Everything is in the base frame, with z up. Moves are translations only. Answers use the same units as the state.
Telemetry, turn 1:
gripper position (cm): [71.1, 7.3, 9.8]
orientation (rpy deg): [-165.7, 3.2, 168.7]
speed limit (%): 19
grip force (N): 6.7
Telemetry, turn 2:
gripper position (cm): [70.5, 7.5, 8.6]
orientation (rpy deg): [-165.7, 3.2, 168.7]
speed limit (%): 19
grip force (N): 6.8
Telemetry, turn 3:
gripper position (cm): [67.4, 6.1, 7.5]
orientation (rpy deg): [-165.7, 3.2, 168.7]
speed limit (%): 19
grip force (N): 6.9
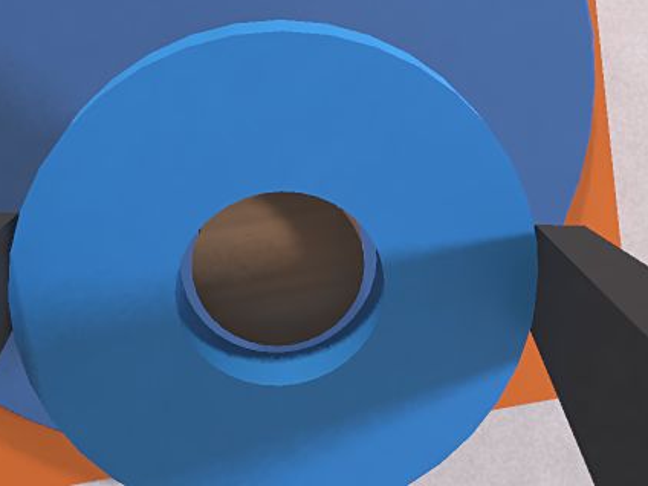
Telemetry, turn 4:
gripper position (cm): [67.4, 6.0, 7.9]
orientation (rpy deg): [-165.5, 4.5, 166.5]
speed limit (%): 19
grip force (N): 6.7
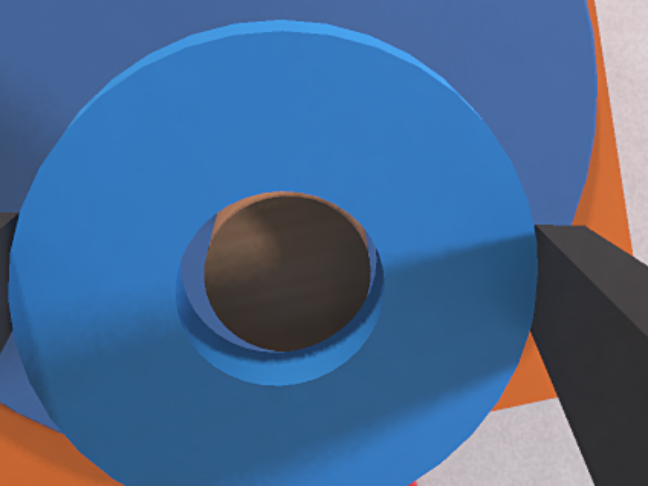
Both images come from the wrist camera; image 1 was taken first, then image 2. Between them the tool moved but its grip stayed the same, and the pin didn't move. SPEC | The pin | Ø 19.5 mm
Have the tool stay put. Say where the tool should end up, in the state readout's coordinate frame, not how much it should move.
[67.4, 6.0, 7.9]
